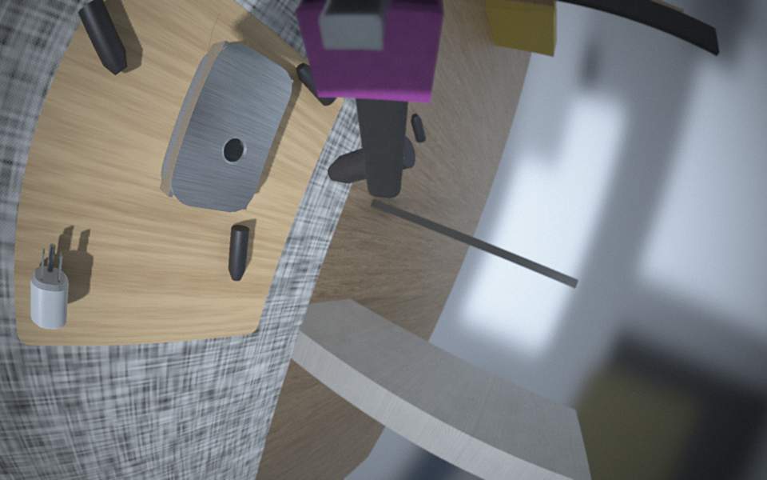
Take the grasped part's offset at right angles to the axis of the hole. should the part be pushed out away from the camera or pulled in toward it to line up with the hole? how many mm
pulled in toward the camera, 17.9 mm
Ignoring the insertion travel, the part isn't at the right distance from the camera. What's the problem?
It's too far from the camera.
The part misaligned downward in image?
No
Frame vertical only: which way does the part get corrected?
Toward the bottom
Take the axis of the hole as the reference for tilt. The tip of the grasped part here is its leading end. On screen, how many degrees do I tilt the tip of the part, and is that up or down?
25°, up
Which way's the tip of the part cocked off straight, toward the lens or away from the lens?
Away
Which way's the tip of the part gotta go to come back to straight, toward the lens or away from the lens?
Toward
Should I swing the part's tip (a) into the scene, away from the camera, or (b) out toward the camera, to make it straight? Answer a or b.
b
